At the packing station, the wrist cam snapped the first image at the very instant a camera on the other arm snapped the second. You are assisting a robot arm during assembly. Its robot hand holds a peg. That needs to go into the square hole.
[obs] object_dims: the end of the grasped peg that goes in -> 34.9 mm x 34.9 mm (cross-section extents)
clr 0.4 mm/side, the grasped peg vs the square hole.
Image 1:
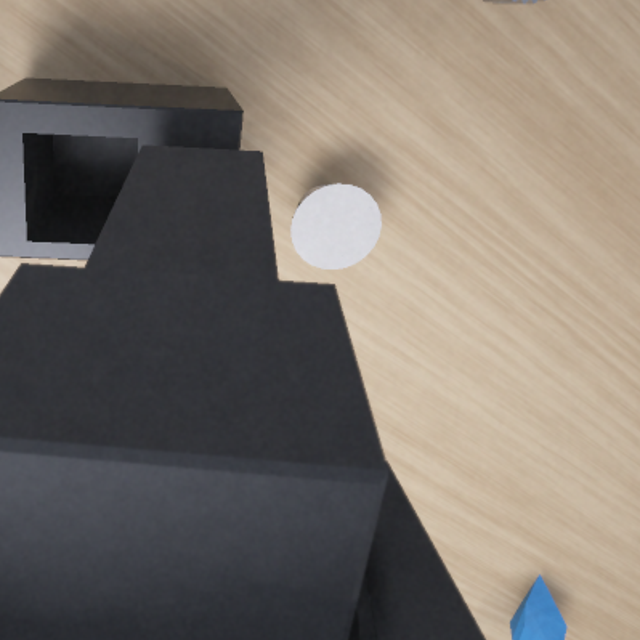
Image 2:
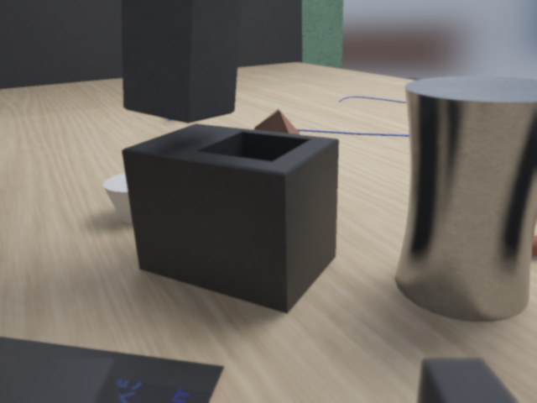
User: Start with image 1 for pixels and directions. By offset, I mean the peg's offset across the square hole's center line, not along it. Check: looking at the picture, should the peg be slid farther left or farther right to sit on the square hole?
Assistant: Farther left

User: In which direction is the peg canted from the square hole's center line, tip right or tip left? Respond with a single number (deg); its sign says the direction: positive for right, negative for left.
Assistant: 5.0

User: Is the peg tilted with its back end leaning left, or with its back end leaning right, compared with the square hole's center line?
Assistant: left

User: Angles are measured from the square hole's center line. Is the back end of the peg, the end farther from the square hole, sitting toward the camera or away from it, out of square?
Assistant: Away from it
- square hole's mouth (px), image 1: [80, 191]
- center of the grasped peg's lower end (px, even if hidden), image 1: [199, 203]
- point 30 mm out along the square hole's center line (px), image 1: [67, 220]
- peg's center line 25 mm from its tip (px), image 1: [194, 236]
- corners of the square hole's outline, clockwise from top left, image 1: [22, 132], [138, 138], [134, 246], [26, 241]
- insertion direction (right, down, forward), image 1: [-0.01, -0.39, 0.92]
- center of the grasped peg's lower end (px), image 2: [180, 112]
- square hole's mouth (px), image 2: [255, 145]
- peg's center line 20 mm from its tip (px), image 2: [182, 65]
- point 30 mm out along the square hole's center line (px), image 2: [252, 71]
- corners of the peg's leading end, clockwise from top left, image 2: [127, 110], [174, 102], [231, 113], [188, 123]
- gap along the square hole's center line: 11 mm
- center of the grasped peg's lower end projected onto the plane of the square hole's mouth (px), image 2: [183, 136]
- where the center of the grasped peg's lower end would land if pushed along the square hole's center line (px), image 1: [197, 193]

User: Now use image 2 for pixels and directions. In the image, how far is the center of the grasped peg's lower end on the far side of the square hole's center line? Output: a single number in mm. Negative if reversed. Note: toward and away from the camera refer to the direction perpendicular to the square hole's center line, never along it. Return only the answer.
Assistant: 21

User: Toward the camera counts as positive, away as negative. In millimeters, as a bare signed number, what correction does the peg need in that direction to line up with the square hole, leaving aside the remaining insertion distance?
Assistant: 21

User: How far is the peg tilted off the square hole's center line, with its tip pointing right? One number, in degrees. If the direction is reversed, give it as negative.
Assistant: -7.0

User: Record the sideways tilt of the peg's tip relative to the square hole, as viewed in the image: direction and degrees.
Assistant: Left, 7.0°
